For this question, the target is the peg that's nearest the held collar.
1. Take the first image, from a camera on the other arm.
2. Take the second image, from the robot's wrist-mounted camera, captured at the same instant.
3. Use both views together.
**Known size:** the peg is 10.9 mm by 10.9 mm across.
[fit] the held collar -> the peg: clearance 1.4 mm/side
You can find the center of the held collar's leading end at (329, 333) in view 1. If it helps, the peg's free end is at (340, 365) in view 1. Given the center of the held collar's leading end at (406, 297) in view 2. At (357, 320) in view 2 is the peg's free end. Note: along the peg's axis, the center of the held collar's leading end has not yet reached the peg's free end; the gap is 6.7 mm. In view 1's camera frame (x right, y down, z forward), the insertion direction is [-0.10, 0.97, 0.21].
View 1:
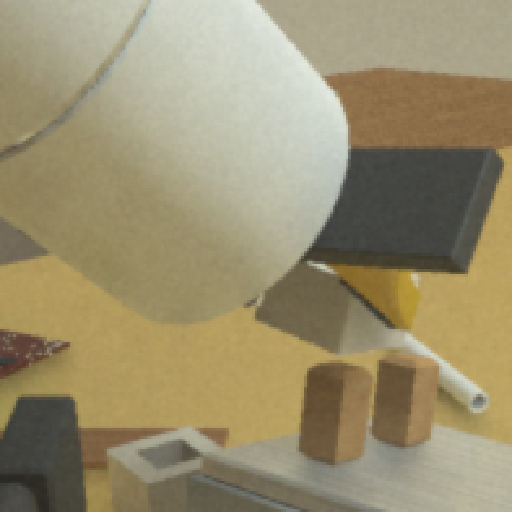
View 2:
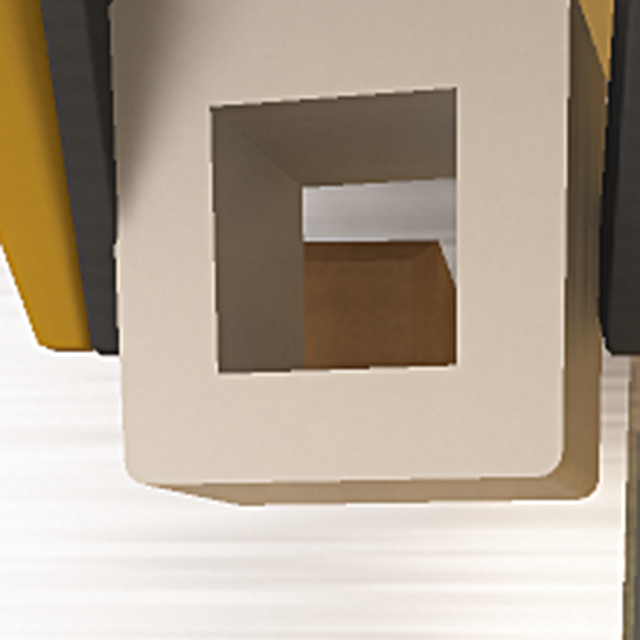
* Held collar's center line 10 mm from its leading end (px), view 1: (338, 290)
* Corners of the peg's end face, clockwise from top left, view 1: (317, 363), (337, 361), (364, 367), (344, 370)
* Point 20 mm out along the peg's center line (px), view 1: (350, 277)
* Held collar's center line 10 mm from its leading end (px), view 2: (364, 262)
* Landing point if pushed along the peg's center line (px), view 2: (417, 317)
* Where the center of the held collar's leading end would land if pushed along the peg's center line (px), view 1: (326, 362)
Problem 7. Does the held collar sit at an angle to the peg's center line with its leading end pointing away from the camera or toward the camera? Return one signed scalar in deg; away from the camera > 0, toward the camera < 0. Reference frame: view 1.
5
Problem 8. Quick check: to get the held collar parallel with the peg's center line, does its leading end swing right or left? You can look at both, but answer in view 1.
Right
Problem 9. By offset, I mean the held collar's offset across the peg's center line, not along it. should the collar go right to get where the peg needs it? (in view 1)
yes
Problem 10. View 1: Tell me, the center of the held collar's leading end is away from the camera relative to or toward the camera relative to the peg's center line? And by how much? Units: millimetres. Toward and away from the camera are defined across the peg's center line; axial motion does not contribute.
2 mm away
